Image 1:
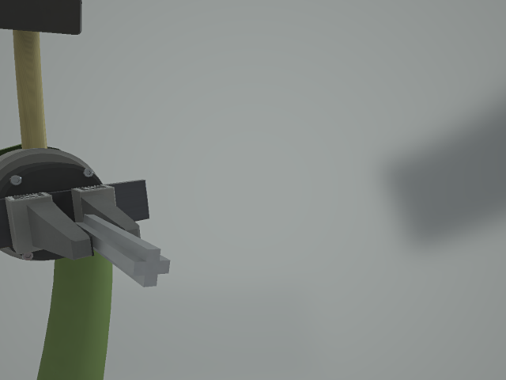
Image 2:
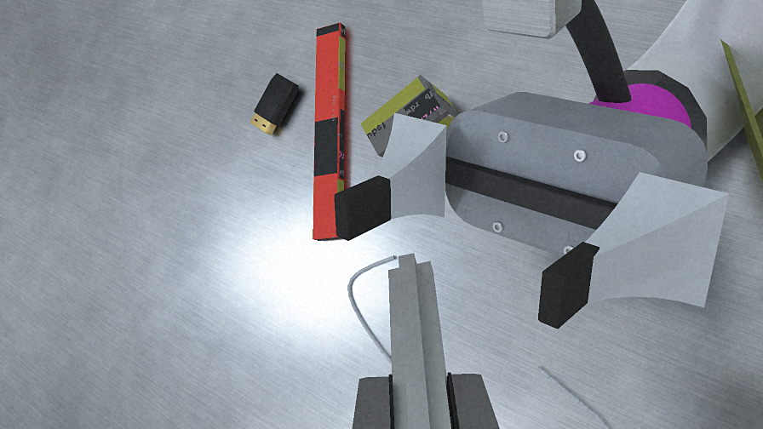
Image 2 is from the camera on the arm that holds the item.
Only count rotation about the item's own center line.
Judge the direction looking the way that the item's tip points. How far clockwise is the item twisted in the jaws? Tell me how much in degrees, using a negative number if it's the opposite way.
-12.5
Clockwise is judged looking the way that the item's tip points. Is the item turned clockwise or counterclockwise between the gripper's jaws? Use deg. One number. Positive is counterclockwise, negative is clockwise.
12.5
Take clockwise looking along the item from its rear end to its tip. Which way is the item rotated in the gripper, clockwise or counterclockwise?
Counterclockwise
